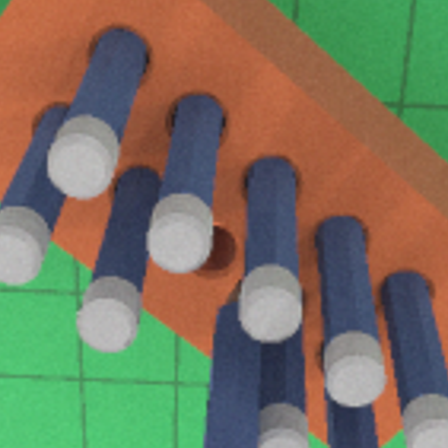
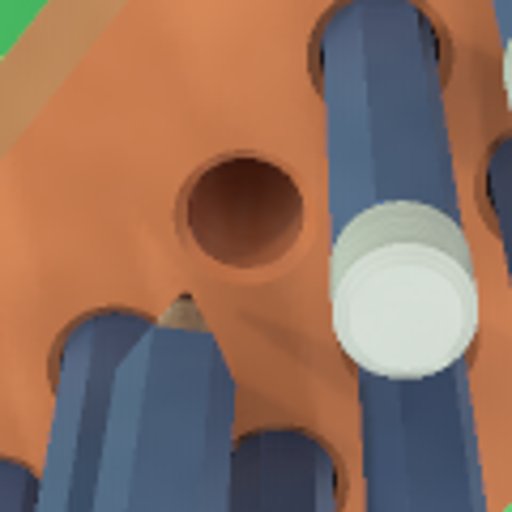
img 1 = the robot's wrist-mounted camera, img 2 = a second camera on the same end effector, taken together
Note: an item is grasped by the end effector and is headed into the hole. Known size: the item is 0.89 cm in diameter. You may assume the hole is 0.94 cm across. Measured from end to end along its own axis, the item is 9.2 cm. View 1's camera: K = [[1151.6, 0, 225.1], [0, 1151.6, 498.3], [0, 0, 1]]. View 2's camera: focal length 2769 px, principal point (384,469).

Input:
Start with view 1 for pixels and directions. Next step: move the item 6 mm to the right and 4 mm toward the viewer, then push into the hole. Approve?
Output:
Not yet. That move goes the wrong way. Shift the item 6 mm to the left and 4 mm toward the viewer. Then guide it straight in.
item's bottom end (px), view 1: (240,282)
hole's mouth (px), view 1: (211,251)
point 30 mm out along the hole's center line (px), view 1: (203,326)
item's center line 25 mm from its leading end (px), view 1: (236,348)
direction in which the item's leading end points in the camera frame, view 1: [0.04, -0.60, 0.80]
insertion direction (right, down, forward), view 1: [0.03, -0.59, 0.81]
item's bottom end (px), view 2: (185,297)
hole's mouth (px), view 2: (245,217)
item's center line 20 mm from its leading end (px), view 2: (173,400)
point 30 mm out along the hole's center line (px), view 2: (239,371)
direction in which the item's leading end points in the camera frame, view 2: [-0.02, -0.43, 0.90]
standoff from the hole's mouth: 3 mm
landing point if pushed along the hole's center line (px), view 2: (186,283)
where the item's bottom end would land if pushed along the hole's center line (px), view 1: (240,275)
